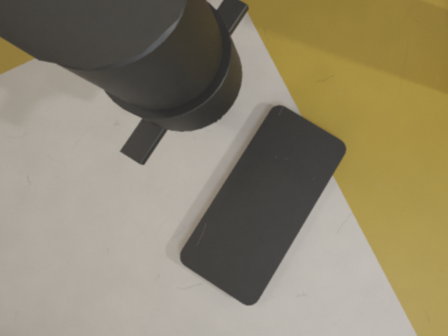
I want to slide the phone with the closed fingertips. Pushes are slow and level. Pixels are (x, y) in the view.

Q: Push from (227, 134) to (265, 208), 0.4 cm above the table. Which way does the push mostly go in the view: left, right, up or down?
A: down

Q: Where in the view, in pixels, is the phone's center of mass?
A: (265, 201)

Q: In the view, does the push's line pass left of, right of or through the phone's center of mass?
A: Through it

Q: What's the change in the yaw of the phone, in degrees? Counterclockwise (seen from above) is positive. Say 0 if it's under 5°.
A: 0
